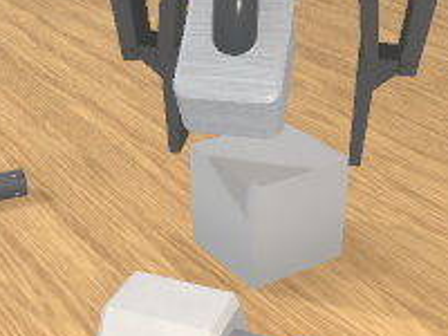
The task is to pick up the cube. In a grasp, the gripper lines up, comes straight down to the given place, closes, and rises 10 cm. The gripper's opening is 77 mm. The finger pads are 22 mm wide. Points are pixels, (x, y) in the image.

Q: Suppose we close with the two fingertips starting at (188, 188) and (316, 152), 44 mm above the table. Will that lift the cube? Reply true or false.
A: true
